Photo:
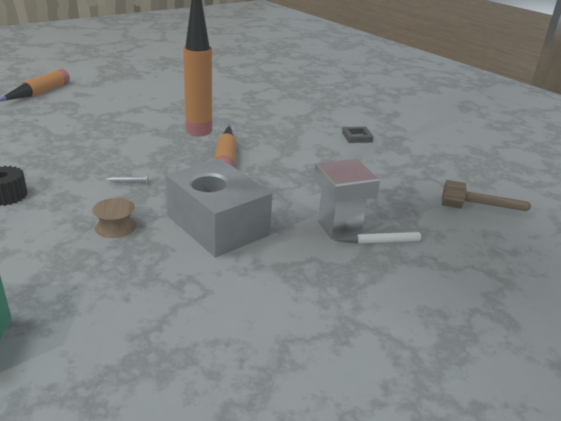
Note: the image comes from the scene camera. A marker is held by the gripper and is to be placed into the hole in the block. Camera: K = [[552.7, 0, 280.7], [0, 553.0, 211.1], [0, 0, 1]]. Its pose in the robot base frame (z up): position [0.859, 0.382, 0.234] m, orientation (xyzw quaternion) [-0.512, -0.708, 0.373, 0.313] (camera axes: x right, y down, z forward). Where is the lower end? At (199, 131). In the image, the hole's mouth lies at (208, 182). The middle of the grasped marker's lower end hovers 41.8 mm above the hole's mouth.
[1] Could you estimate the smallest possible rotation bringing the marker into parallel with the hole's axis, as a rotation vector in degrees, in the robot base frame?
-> [1, -1, 0]
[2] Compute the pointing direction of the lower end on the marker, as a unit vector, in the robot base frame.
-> [-0.02, -0.01, -1.00]
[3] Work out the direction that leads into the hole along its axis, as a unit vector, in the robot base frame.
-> [0.00, 0.00, -1.00]
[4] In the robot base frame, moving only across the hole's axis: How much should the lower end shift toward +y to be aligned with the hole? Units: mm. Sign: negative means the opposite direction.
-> 4.4
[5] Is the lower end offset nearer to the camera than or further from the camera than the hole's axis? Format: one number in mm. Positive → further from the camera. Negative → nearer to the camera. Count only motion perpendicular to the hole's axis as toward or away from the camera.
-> -3.6
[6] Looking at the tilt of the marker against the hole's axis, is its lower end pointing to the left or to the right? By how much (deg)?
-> 0.0°
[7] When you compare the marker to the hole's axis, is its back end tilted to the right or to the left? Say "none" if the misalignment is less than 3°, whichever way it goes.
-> none
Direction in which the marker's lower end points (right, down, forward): [-0.06, 0.83, 0.55]
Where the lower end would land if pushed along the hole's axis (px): (200, 184)
